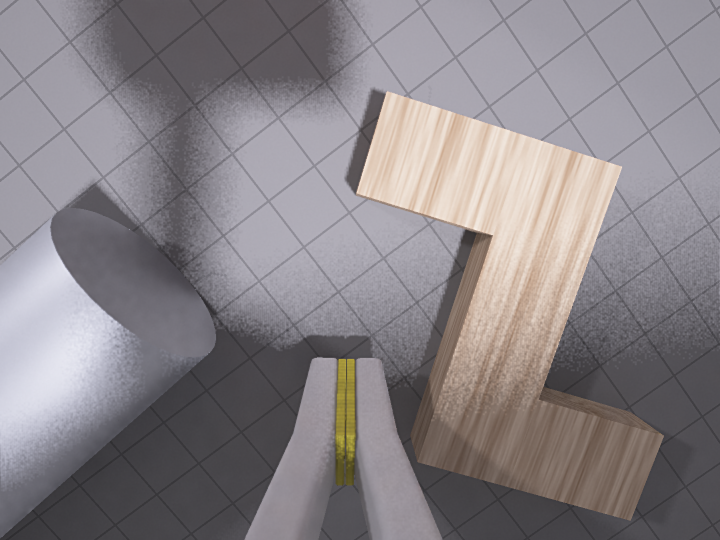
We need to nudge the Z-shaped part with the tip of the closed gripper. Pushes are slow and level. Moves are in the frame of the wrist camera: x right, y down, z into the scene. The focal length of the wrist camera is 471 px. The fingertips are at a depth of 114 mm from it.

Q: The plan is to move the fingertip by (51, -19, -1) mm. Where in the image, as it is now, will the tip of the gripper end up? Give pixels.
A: (556, 302)

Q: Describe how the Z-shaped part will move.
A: It slides, and turns counterclockwise by about 30° (seen from above).

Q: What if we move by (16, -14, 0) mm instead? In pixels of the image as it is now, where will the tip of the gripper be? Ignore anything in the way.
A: (410, 324)

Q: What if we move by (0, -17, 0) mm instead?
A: (346, 312)
